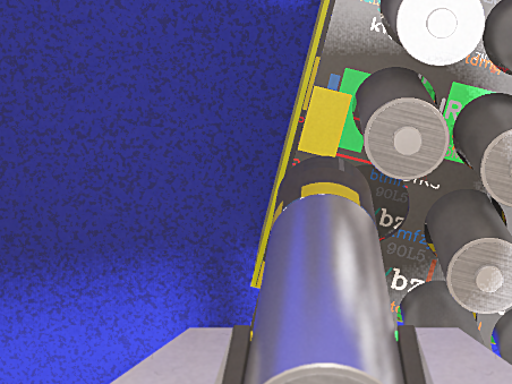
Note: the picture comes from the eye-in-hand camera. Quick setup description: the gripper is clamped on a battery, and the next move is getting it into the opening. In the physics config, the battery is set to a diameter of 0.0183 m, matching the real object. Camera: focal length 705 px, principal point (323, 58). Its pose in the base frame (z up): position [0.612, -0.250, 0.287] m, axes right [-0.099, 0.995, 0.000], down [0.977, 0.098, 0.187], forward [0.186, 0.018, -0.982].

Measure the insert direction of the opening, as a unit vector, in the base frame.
[0.00, 0.00, -1.00]
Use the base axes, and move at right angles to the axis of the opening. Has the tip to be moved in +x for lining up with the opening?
Yes
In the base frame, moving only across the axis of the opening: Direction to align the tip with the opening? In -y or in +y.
+y
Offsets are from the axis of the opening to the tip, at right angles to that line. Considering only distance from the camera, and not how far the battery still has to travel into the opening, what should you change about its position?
Move it farther from the camera
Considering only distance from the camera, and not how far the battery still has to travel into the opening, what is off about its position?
It is too close to the camera
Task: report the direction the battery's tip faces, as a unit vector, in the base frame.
[0.00, 0.00, -1.00]
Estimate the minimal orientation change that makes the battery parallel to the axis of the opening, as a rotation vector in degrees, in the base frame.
[0, 0, 0]
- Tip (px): (324, 200)
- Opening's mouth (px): (367, 204)
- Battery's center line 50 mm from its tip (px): (323, 357)
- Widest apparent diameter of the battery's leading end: 95 px
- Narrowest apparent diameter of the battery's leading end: 89 px
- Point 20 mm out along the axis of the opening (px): (373, 238)
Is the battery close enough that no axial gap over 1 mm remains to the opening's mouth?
No
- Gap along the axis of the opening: 42 mm
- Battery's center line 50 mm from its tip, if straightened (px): (323, 357)
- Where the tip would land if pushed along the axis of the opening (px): (324, 136)
